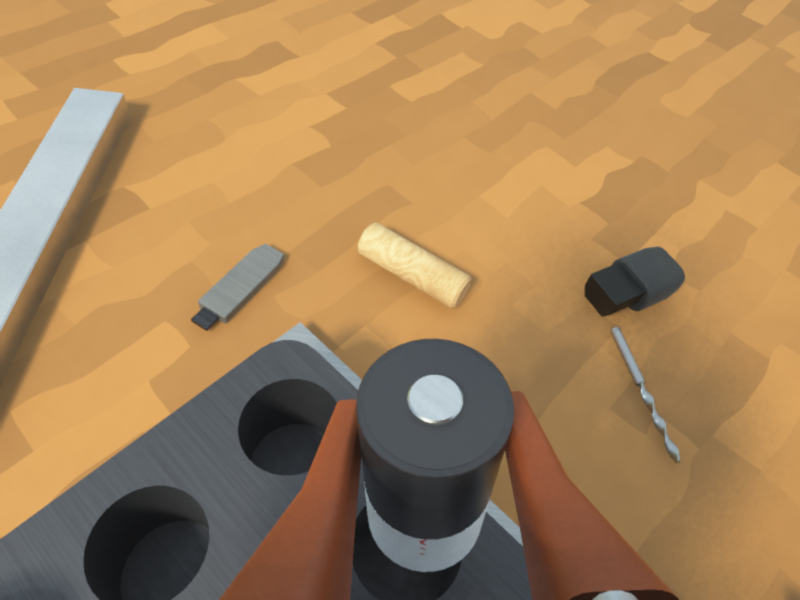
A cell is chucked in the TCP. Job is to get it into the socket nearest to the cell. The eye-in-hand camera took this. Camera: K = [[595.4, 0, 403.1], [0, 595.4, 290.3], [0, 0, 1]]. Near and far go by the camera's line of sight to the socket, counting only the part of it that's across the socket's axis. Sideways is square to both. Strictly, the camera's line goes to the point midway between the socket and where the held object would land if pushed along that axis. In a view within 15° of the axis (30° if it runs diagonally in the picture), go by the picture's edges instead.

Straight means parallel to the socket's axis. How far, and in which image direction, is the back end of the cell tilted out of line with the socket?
7° to the left
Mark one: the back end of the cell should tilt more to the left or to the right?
right
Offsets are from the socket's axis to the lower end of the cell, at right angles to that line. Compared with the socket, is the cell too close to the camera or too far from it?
Too far
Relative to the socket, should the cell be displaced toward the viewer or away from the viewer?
Toward the viewer
